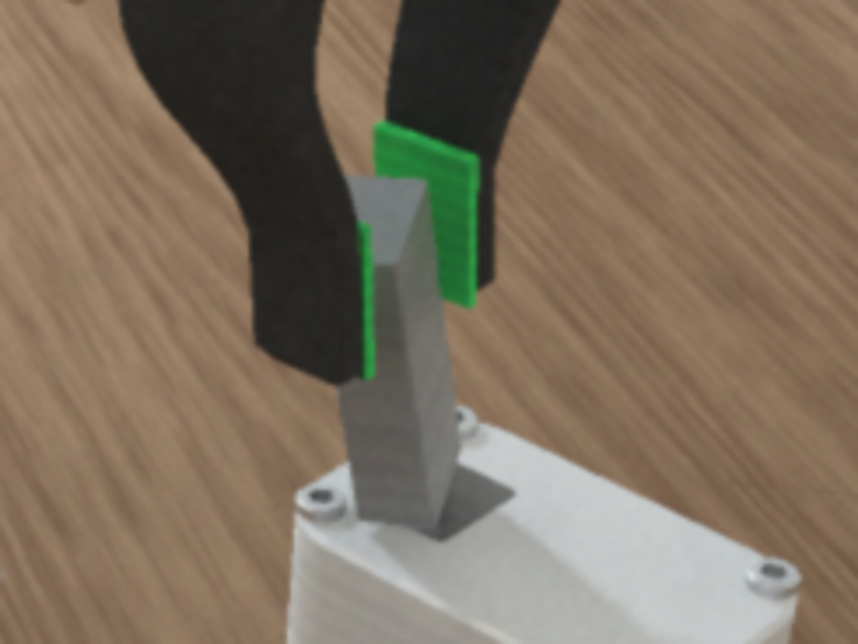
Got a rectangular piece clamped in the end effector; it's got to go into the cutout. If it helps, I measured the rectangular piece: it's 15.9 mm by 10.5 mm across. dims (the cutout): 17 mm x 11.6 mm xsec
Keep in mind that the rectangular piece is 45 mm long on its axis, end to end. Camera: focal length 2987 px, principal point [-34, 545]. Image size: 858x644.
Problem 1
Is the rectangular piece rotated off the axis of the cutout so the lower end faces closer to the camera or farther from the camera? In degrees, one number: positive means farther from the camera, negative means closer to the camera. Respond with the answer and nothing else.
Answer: 12

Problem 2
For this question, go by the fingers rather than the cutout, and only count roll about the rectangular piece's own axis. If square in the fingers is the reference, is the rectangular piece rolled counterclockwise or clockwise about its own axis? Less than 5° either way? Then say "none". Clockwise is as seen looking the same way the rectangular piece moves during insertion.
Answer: Counterclockwise

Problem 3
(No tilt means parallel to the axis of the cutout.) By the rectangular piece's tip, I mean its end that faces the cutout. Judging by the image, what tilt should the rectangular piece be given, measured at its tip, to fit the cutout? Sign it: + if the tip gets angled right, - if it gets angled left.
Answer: -10°

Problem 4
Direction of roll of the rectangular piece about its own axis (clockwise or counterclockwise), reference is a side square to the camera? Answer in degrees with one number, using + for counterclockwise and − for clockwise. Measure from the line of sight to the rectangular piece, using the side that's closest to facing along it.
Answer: -20

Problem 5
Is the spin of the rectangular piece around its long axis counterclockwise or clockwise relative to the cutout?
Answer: Counterclockwise

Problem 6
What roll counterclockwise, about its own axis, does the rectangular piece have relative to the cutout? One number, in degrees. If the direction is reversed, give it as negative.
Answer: 25

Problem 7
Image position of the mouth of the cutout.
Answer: [446, 500]

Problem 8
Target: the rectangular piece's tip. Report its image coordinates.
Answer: [410, 482]

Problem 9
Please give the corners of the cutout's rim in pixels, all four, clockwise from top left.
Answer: [371, 508], [452, 459], [520, 493], [440, 544]

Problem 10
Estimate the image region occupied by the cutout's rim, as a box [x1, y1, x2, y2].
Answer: [371, 459, 520, 544]

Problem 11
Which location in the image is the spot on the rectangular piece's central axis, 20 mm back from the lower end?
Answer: [393, 371]

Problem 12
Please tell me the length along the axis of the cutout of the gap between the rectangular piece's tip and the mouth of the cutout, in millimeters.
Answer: 4.0

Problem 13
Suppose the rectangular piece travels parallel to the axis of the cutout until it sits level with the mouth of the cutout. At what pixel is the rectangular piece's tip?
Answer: [407, 507]
